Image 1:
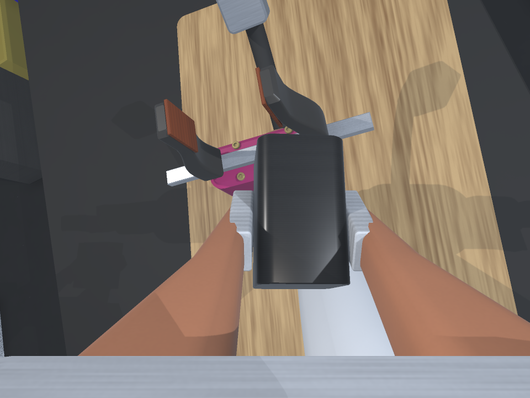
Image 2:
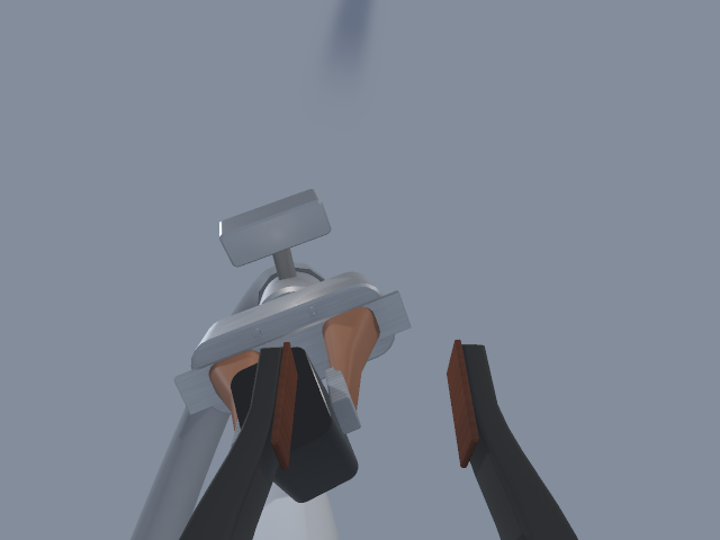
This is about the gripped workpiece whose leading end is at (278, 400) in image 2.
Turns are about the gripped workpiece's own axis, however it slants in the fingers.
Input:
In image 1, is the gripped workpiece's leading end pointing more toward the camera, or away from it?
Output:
away

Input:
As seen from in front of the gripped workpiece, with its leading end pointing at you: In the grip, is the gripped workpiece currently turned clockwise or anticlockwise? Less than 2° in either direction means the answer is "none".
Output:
anticlockwise
